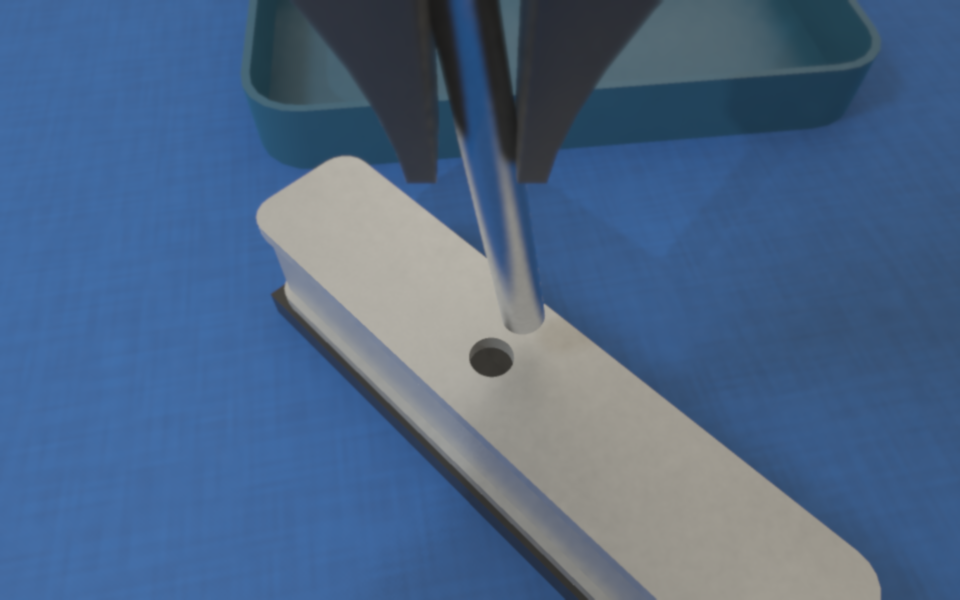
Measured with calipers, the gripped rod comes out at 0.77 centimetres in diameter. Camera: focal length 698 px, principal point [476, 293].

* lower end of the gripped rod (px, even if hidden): [523, 318]
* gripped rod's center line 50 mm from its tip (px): [480, 95]
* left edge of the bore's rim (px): [468, 355]
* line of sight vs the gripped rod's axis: 33 deg
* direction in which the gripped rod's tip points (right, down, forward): [0.16, 0.56, 0.81]
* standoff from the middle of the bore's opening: 9.3 mm
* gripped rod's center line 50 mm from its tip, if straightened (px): [547, 91]
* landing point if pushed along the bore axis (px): [521, 344]
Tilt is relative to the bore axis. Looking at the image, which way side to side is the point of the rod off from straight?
Right
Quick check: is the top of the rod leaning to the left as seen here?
Yes.
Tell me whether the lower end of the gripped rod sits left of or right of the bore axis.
right
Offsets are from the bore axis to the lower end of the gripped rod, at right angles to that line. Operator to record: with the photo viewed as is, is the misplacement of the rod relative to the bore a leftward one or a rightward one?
Rightward
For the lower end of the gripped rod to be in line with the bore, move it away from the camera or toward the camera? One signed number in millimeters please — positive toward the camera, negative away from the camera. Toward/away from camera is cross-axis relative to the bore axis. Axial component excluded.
3.1
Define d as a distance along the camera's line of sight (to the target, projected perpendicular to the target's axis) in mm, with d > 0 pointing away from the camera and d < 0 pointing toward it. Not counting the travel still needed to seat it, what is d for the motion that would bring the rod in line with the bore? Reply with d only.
-3.1
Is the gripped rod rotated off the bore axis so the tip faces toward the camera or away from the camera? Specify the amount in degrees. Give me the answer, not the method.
away, 1 deg
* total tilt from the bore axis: 9 deg
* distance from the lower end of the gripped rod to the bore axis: 6.2 mm
